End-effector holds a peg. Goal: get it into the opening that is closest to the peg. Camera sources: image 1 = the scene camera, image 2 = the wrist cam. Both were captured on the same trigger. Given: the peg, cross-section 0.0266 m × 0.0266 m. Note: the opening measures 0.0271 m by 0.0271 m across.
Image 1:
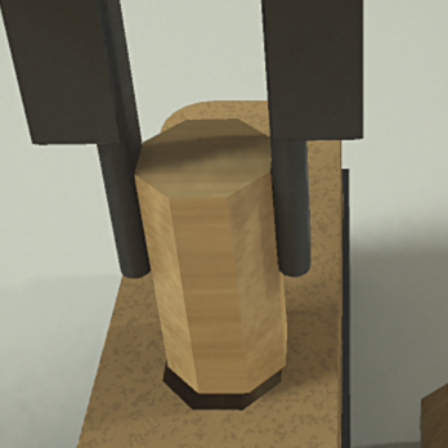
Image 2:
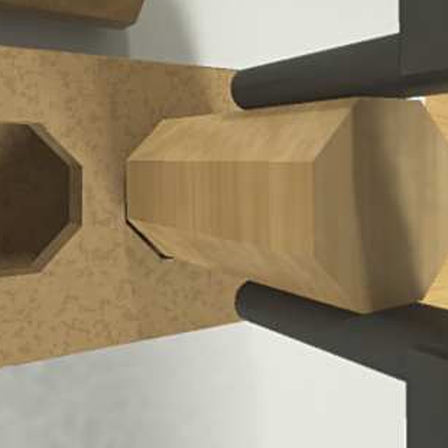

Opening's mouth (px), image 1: (223, 362)
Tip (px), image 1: (228, 347)
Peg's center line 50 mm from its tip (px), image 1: (207, 174)
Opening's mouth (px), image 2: (185, 191)
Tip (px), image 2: (188, 186)
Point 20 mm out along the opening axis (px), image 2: (240, 195)
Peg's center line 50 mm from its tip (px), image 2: (367, 200)
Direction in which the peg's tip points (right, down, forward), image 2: [-0.56, 0.00, 0.83]
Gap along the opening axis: 3.5 mm
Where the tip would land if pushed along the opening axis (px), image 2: (180, 185)
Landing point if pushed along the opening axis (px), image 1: (229, 358)
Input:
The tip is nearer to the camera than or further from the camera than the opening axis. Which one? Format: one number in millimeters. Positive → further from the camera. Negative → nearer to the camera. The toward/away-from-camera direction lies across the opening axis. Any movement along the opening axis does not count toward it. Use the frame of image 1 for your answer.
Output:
1.1
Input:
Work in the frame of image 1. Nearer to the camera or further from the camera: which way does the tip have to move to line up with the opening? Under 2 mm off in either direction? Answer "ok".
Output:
ok
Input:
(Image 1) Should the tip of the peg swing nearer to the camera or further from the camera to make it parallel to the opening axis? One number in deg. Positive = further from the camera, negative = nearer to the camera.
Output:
1
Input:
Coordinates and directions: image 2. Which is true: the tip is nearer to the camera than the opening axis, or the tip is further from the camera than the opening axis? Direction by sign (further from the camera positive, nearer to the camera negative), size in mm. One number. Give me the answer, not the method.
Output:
-1.5
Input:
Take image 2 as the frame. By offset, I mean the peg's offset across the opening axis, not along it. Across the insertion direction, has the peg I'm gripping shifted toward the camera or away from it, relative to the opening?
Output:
It has shifted toward the camera.
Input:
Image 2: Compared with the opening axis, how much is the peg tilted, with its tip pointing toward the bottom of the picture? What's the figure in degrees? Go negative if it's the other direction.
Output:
-1
